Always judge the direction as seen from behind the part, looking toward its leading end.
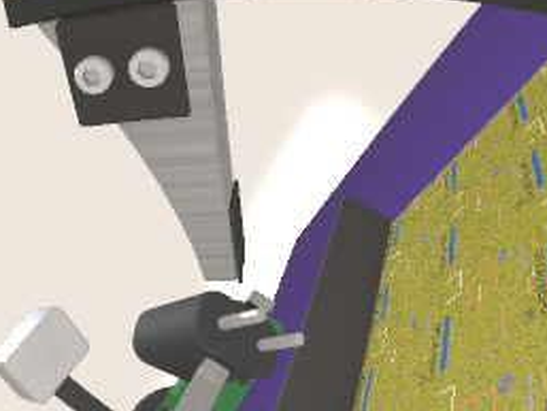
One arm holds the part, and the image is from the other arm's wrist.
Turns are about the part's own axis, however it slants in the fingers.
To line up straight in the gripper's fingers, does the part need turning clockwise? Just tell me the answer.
no
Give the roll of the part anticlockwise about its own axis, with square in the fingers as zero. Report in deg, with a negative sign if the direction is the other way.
-23.0
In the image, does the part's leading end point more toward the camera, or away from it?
toward
